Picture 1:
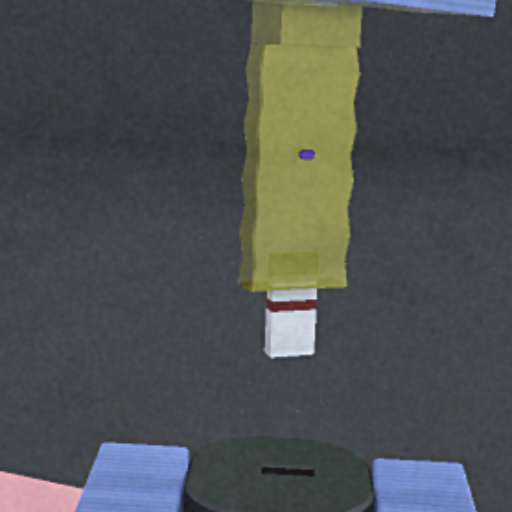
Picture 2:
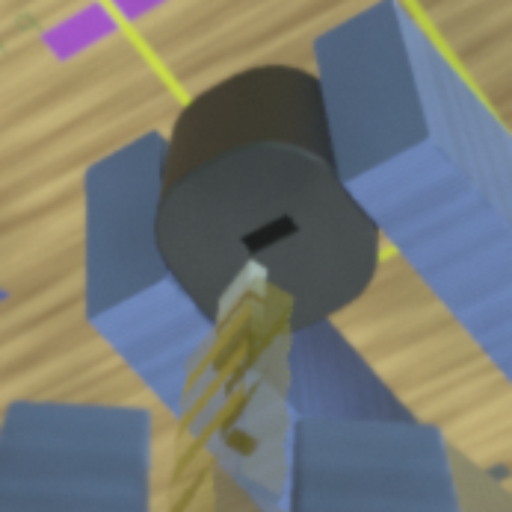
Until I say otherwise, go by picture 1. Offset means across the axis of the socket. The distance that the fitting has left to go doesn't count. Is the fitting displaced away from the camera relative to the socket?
Yes

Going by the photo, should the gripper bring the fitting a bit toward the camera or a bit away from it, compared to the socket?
A bit toward the camera, 3 mm.

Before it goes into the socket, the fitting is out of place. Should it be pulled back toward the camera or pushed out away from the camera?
Pulled back
